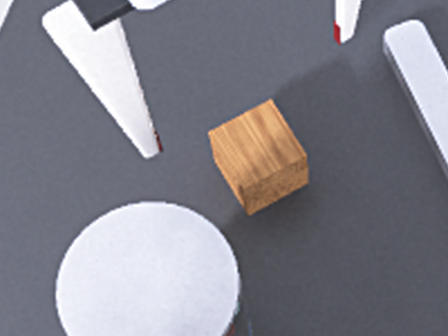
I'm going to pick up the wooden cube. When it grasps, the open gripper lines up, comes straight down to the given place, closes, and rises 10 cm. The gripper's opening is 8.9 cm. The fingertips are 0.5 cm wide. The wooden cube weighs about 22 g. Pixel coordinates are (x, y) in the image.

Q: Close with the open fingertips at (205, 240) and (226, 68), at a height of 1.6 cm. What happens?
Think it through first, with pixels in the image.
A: Way in: clear.
The fingers overlap it by 1.7 cm from their tips.
They meet a corner or a slope.
That's too steep for friction to hold.
Answer: It slips out as the fingers close.
